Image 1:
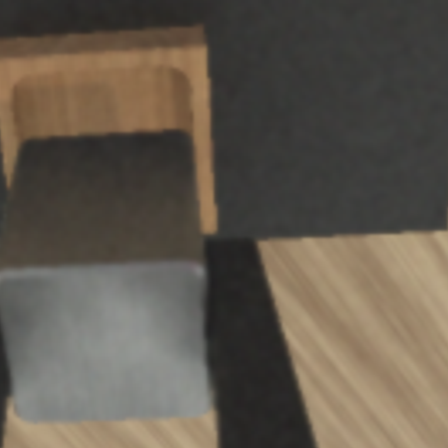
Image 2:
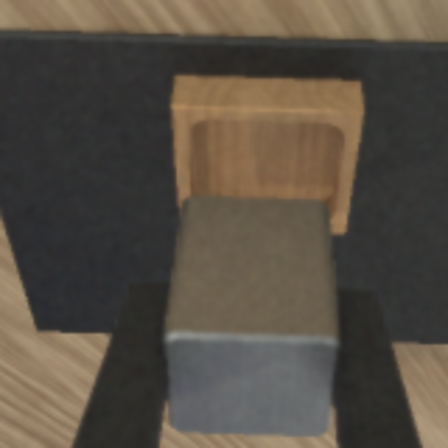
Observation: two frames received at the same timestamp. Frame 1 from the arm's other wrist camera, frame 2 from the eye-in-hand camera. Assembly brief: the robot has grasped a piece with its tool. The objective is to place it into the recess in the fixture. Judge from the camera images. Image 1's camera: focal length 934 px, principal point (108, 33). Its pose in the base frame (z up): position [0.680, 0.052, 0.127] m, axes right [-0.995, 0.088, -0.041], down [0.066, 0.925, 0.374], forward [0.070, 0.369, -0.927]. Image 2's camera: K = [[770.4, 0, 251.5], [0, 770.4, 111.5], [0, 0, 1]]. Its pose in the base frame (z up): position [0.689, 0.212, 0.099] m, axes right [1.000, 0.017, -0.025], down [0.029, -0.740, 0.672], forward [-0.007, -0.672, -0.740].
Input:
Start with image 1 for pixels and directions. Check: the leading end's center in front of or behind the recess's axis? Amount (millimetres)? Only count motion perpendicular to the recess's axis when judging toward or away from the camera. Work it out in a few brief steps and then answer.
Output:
Image 1: leading end at (111, 202), recess at (106, 149)
Image 2: leading end at (254, 246), recess at (264, 175)
Let g be the gap along the axis, d the offset away from image 1's camera, and s the offset to the right in image 1
s ≈ 1.3 mm
In image 1 it looks 6.6 mm out along the axis: 0.49 g + 0.87 d - 0.01 s = 6.6
In image 2 it looks 10.9 mm out along the axis: 0.73 g - 0.67 d - 0.12 s = 10.9
Solving: g = 14.6 mm, d = -0.6 mm
So: in front, 0.6 mm

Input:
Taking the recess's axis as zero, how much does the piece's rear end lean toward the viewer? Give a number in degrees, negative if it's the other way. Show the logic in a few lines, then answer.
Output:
If it were straight, the piece would be seen about 32° from end-on
It's seen about 37° from end-on
Its rear end leans 37 - 32 = 5° away from the viewer, so its leading end points toward the viewer
So: -5
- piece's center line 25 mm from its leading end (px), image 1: (105, 349)
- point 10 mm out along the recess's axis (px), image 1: (102, 186)
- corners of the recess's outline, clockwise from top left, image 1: (7, 75), (189, 63), (199, 220), (29, 229)
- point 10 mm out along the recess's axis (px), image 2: (263, 221)
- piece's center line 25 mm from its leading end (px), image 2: (250, 390)
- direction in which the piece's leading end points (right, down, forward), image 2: [0.02, -0.60, 0.80]
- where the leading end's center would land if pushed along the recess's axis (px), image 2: (256, 177)
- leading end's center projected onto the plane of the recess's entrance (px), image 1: (115, 147)

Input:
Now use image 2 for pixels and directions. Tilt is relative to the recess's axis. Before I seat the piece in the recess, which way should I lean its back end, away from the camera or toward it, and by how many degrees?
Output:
Away from the camera, by 5 degrees.
